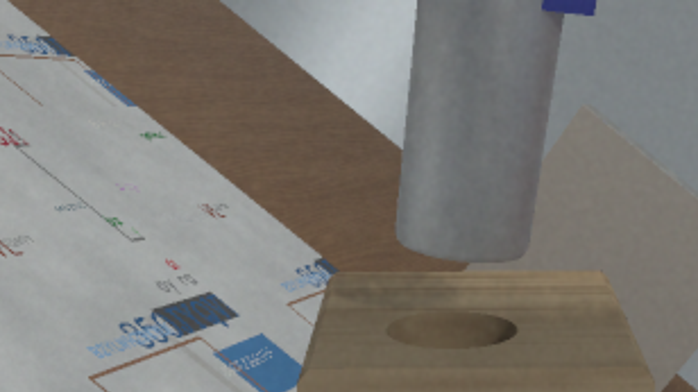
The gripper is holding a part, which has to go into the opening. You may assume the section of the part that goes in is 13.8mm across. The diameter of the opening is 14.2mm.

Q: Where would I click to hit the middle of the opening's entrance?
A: x=451, y=329
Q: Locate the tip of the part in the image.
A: x=461, y=244
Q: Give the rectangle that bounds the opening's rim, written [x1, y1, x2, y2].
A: [386, 311, 517, 348]
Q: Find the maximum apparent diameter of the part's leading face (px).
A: 127
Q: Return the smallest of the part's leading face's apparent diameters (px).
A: 32
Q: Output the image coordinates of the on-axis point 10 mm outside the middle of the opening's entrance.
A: x=452, y=233
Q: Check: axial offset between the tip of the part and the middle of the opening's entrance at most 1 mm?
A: No
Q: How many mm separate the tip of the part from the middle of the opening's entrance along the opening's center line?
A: 9 mm
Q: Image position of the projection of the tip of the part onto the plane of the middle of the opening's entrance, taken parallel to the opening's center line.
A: x=460, y=334
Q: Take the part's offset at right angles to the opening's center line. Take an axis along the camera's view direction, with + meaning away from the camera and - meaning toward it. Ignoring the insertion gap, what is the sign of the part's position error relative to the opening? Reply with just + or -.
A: -
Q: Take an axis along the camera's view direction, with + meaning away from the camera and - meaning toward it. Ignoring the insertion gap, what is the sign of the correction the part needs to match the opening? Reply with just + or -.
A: +
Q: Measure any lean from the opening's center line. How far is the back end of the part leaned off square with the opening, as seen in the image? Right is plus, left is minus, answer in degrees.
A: 7°
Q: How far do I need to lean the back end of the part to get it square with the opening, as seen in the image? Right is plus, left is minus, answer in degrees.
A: -7°
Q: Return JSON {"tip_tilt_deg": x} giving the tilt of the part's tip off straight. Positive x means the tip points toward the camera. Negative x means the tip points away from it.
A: {"tip_tilt_deg": -2}
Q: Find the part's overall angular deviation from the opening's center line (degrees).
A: 7
